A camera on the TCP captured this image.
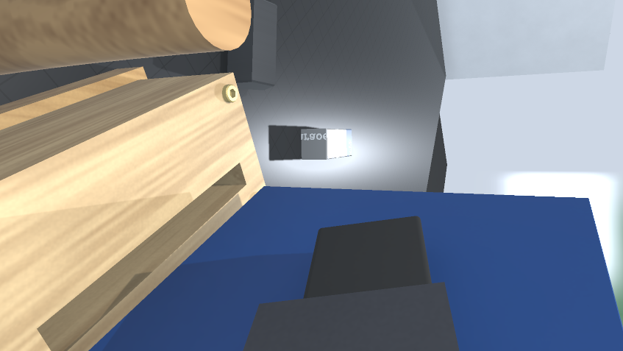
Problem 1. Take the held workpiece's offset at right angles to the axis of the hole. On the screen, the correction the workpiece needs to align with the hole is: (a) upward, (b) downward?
(a) upward

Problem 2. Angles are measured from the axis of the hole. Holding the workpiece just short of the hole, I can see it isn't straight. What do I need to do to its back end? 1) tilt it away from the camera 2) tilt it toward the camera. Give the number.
1

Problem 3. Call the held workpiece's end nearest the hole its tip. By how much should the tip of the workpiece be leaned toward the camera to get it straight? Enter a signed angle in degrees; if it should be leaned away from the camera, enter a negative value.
2°

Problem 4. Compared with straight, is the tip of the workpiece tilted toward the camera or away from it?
The tip is tilted 2° away from the camera.
